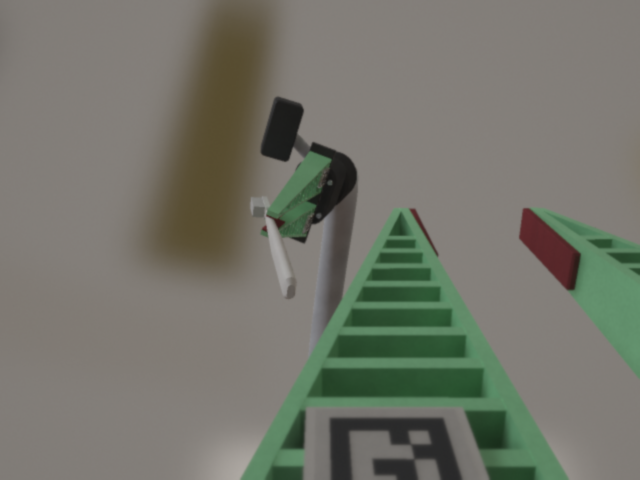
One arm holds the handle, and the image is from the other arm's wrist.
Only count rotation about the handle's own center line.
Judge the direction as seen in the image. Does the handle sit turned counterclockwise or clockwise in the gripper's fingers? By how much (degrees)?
Counterclockwise, 10°
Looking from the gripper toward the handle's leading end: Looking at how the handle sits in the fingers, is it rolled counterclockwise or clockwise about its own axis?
Clockwise
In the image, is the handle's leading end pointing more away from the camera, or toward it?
Toward
